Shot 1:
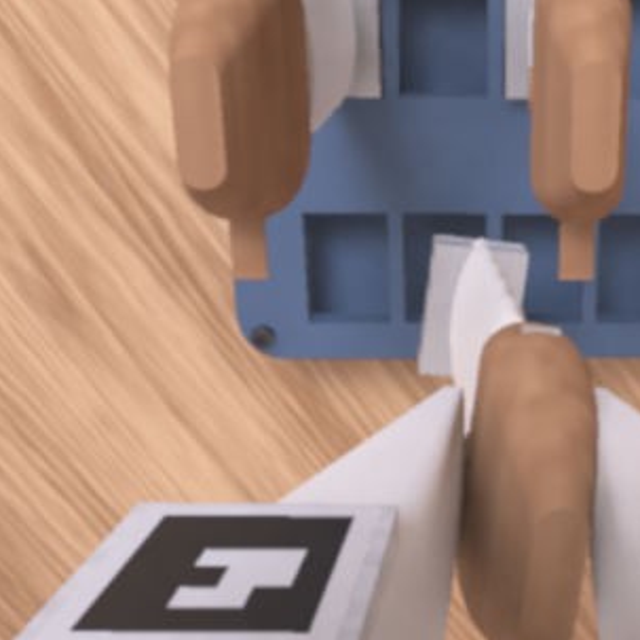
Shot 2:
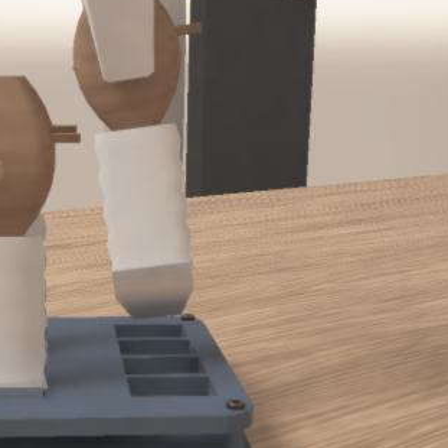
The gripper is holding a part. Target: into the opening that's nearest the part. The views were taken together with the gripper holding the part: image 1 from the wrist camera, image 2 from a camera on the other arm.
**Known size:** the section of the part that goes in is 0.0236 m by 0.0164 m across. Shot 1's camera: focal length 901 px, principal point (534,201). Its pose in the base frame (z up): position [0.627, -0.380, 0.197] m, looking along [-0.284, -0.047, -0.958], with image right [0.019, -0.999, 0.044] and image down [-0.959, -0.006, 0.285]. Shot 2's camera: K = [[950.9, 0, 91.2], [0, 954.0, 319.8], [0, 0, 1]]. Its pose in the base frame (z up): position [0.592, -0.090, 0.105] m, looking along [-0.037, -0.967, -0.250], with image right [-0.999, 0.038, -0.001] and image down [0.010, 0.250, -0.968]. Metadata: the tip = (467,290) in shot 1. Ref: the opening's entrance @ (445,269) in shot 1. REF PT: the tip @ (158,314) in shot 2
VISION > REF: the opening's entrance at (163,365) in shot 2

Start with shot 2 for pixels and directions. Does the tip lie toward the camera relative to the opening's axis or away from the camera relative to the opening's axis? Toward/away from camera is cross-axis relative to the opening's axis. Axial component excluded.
Away
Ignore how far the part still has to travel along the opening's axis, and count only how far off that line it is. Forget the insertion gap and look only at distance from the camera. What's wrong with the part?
Too far from the camera.
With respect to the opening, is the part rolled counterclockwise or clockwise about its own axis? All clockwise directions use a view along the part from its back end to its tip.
Clockwise
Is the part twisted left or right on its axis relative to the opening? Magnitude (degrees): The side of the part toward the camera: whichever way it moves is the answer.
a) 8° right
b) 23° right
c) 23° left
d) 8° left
d
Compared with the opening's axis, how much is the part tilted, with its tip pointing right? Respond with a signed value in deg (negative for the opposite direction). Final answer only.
8
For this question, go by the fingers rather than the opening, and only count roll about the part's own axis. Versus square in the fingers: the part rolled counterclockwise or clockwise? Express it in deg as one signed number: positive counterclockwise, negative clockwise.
-8
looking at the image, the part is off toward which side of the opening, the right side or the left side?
the left side
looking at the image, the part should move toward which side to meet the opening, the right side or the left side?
the right side
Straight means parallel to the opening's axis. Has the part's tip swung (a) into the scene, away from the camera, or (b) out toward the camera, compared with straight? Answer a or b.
b
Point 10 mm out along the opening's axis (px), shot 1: (442,287)
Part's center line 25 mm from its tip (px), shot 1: (478,329)
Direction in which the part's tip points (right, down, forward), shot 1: [-0.15, -0.16, 0.98]
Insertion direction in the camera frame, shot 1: [-0.04, -0.28, 0.96]
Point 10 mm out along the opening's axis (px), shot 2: (163,334)
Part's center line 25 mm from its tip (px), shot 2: (148,234)
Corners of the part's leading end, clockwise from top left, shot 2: (135,314), (182,309), (181,314), (133,319)
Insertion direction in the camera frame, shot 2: [0.00, 0.97, 0.25]
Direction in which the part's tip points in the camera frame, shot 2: [0.13, 0.98, 0.15]
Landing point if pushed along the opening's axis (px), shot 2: (157,360)
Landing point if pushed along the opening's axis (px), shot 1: (469,263)
